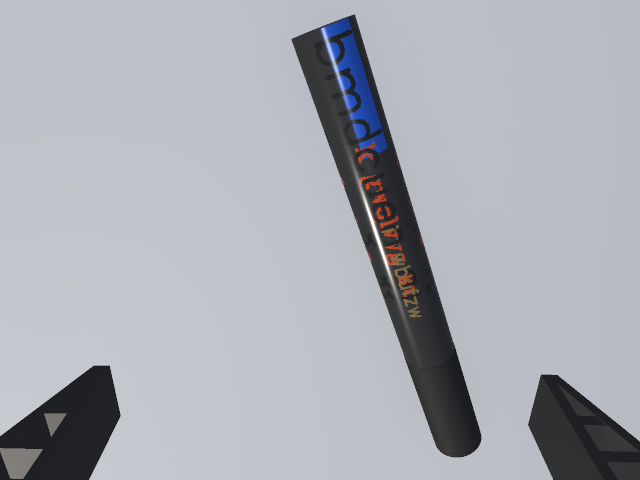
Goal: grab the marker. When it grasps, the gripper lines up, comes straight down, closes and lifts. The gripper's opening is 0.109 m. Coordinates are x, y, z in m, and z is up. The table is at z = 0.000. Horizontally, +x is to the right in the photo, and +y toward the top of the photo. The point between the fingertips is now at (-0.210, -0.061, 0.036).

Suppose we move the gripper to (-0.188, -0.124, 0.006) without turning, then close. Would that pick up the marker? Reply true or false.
false

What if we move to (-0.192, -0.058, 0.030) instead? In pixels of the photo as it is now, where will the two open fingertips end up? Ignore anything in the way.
(191, 366) and (596, 375)

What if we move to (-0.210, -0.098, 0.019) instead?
(156, 443) and (492, 451)
